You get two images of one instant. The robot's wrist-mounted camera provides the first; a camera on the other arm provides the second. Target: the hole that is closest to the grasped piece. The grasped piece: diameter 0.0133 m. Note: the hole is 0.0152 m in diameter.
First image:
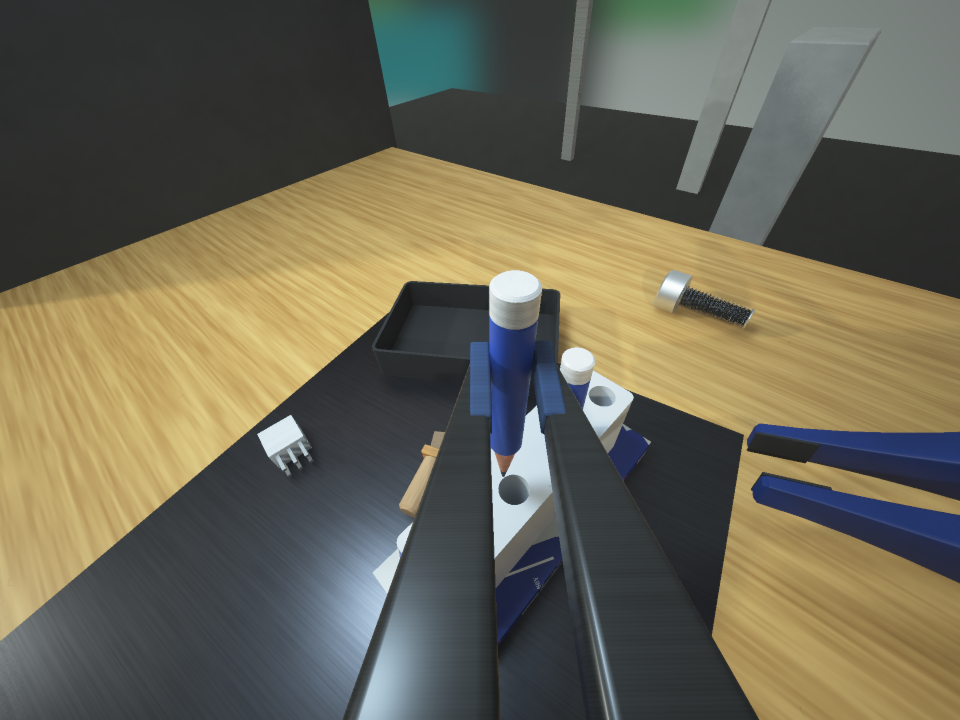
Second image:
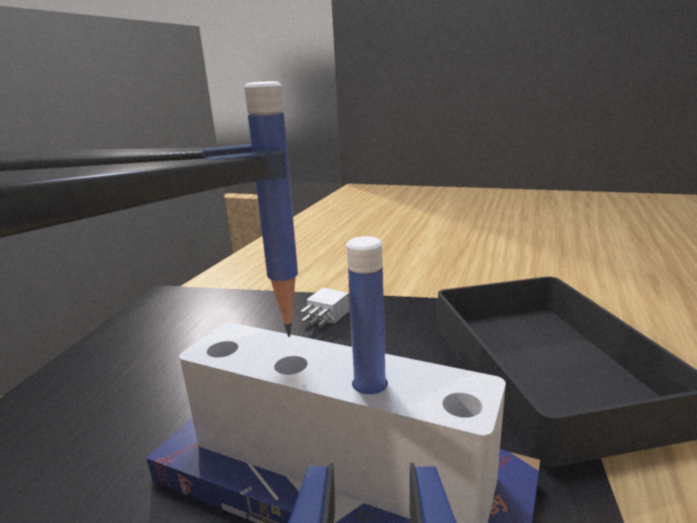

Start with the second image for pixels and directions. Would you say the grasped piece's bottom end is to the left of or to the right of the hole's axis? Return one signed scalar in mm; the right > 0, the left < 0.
+1

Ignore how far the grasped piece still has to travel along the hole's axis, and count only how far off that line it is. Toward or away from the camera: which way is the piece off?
Away from the camera

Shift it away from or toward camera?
Toward

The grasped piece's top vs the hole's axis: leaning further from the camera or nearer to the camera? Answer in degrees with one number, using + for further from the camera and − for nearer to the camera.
-2

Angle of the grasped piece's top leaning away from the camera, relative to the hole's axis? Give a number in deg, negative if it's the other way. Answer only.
-2
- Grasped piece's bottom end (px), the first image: [503, 475]
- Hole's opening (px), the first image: [513, 489]
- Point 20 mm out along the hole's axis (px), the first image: [514, 470]
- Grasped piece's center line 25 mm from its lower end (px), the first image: [505, 448]
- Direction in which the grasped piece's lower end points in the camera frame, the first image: [0.02, 0.69, 0.73]
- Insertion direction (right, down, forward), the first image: [0.05, 0.69, 0.72]
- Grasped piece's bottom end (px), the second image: [289, 336]
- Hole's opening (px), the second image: [290, 364]
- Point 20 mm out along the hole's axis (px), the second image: [286, 325]
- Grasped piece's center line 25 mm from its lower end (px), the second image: [283, 286]
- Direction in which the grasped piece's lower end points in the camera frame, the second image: [0.04, 0.91, 0.41]
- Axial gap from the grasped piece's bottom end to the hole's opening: 12 mm
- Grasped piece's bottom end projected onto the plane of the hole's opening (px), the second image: [291, 358]
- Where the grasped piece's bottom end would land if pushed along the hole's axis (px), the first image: [503, 486]

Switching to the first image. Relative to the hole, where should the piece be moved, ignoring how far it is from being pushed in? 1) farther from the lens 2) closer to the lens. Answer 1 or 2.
2

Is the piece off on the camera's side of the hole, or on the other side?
the other side
